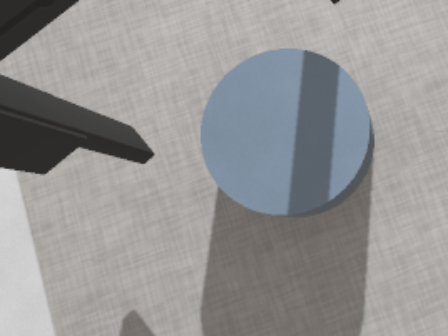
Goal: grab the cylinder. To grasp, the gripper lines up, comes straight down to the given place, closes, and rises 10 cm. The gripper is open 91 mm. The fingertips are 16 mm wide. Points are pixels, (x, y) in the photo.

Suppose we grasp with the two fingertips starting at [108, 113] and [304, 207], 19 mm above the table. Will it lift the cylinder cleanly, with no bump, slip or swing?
No
